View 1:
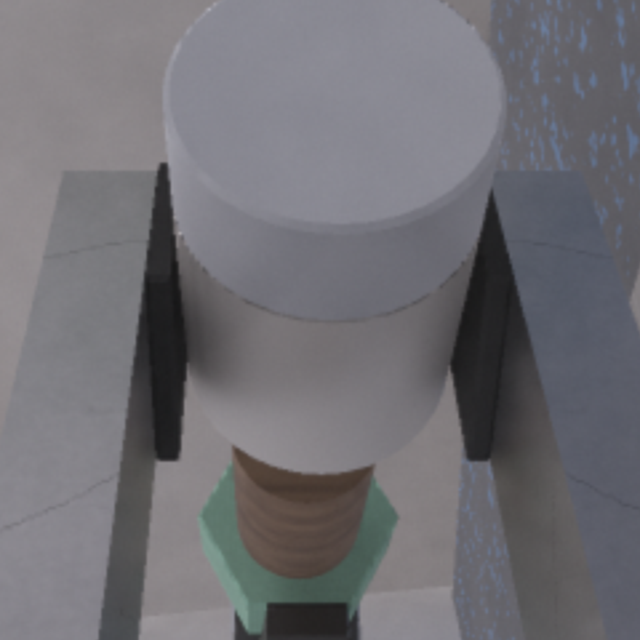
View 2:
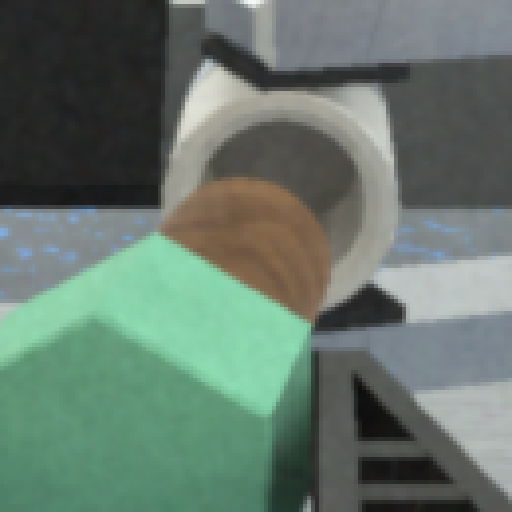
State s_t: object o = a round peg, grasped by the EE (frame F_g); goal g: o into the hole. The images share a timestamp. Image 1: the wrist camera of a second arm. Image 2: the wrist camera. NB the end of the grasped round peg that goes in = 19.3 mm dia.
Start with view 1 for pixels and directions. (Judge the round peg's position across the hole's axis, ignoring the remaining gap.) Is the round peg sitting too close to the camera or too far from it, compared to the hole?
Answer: Too far
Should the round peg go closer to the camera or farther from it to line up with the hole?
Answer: Closer
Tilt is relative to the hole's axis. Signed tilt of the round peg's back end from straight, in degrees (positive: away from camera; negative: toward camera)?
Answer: +7.8°
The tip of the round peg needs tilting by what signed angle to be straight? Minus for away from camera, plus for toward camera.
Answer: -7.8°
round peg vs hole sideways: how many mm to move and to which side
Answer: 0.9 mm, right
